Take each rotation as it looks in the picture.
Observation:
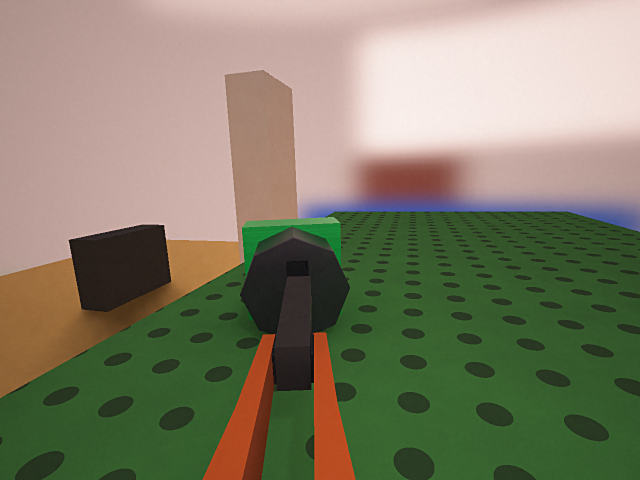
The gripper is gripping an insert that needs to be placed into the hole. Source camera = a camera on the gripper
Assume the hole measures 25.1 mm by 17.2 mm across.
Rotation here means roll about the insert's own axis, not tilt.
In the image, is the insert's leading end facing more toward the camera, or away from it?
away
